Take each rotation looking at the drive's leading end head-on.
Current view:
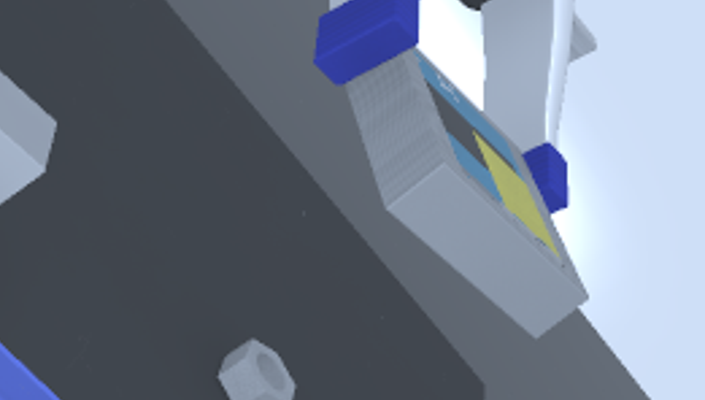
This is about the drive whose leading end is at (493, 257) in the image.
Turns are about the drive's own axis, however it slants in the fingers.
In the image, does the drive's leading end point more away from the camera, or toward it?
Toward

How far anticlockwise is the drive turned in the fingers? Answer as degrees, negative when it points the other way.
2

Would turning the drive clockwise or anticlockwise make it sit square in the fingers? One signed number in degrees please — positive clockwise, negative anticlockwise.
2
